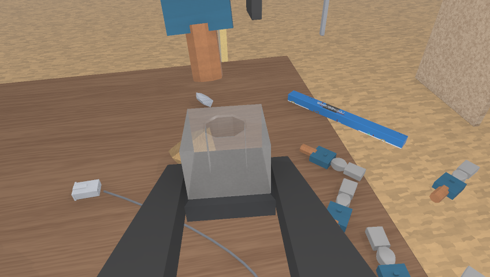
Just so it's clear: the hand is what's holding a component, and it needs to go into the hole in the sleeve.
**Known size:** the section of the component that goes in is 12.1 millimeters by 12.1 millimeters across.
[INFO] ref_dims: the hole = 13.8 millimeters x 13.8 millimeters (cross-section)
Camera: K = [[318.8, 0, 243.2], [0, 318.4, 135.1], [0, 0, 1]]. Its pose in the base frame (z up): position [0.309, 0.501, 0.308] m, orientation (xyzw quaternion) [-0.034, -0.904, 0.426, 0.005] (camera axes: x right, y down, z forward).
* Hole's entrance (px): [224, 125]
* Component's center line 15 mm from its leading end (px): [202, 42]
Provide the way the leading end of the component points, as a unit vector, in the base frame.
[-0.07, 0.33, -0.94]
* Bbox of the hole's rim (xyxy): [204, 115, 244, 136]
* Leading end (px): [208, 78]
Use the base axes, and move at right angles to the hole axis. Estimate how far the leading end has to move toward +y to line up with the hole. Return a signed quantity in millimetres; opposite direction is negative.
31.3
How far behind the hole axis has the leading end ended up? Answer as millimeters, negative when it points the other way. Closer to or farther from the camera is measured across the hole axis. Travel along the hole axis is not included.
31.8
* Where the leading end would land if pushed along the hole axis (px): [209, 89]
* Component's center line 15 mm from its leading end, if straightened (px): [204, 43]
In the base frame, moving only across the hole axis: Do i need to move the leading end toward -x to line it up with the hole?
Yes
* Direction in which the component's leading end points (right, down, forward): [0.11, 0.93, 0.35]
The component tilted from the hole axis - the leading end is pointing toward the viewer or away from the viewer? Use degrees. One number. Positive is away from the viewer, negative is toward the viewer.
-13
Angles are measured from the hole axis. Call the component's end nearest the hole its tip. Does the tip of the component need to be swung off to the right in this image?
No.
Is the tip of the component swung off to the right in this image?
Yes.
